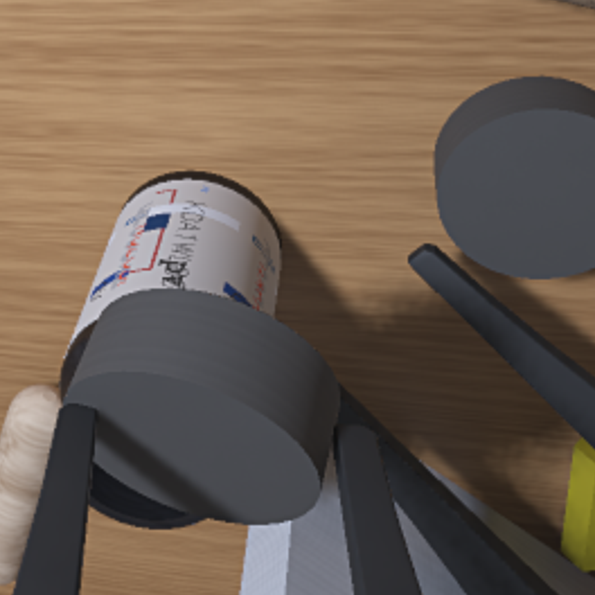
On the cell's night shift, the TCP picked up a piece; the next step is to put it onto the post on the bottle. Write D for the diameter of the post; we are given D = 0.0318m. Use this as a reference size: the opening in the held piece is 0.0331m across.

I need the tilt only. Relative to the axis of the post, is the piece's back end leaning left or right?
Left
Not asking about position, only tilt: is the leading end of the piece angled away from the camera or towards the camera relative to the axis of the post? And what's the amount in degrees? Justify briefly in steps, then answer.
Leading end at (214, 367)
10 mm back along its center line: (195, 426)
If it were straight, that would be at (204, 415)
The difference has a component of 15.9 px away from the camera
At about 5.25 px/mm, that's 15.9 / 5.25 = 3.0 mm
Its back end leans asin(3.0 / 10) = 17° that way, so its leading end points towards the camera
Answer: Towards, 17 deg
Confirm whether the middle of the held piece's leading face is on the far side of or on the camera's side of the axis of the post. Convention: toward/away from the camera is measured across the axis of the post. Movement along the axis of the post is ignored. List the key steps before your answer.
Leading end at (214, 367), post at (140, 464)
Gap along the axis ≈ 8.3 mm
Pushed straight on, it lands at (221, 332)
Its miss has a component of 148.6 px towards the camera
Scale that way ≈ 4.6 px/mm
Offset = 148.6 / 4.6 = 32.3 mm
Answer: Camera's side
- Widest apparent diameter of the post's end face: 180 px
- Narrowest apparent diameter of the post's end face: 127 px
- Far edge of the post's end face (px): (127, 524)
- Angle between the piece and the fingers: 22 deg
